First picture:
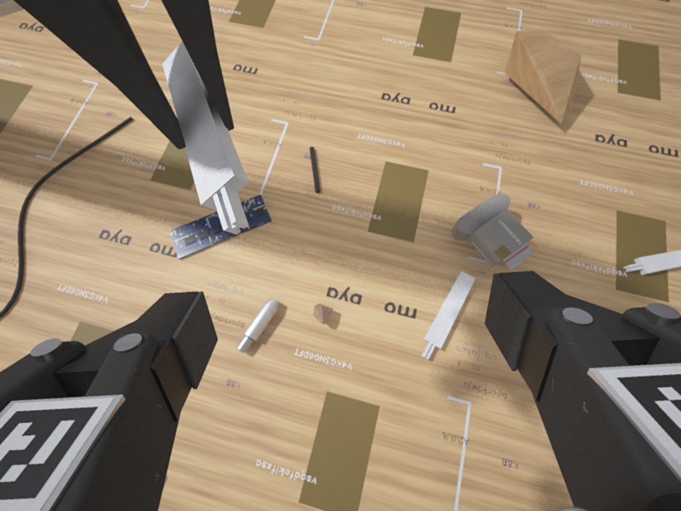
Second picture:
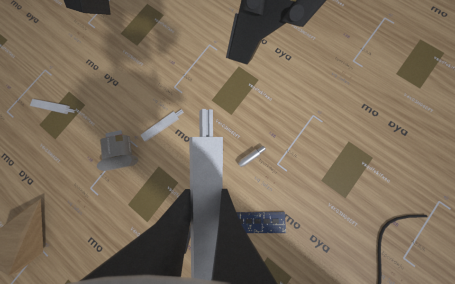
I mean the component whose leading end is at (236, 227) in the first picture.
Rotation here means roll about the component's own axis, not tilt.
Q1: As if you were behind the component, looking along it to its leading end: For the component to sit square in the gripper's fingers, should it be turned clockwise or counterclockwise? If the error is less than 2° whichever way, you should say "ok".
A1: counterclockwise
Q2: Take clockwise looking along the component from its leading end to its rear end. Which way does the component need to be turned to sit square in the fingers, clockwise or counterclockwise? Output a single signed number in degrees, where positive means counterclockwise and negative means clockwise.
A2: -26
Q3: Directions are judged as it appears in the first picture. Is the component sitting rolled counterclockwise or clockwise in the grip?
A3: counterclockwise
